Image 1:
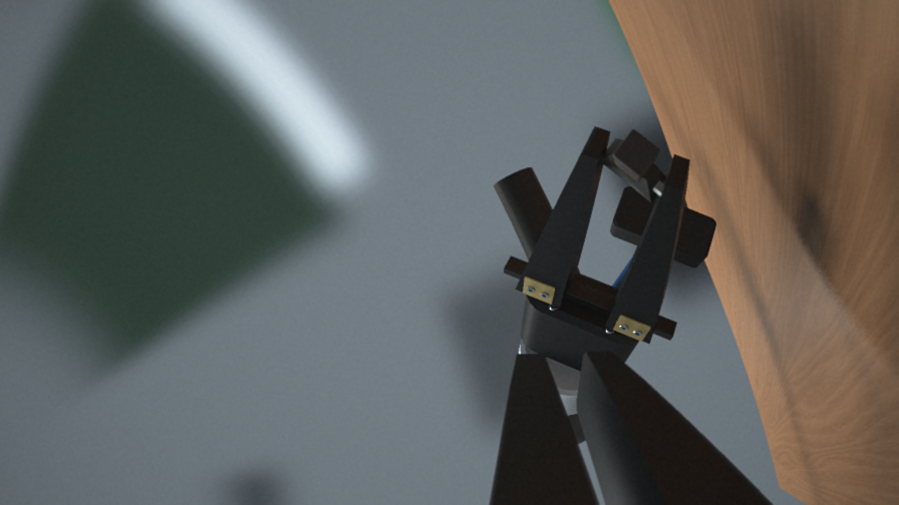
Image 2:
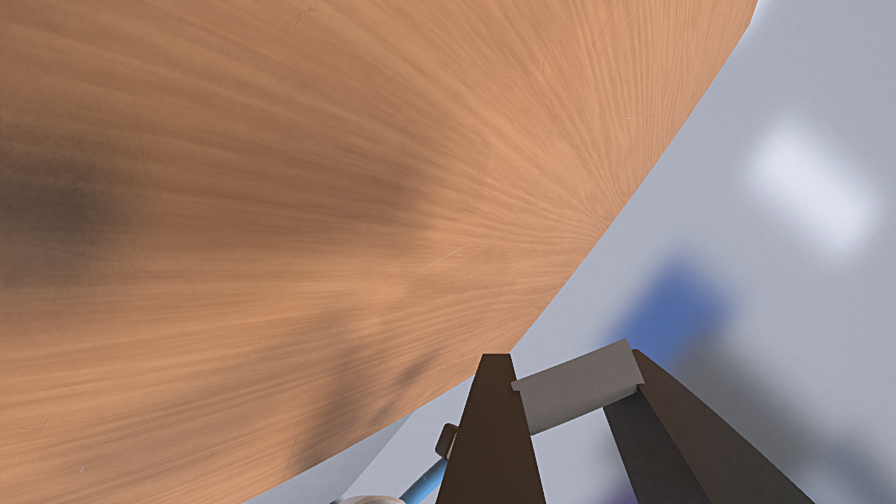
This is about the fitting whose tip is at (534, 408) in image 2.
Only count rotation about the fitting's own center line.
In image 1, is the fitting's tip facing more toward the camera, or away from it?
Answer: toward
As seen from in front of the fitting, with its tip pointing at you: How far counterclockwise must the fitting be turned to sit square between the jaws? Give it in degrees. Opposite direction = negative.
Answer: 19
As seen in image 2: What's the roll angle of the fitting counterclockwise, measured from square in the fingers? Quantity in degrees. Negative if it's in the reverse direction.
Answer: 19
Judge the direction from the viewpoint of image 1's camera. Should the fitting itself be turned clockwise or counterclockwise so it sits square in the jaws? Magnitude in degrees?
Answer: 19° counterclockwise
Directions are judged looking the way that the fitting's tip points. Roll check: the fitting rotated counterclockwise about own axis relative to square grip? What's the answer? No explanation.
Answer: yes
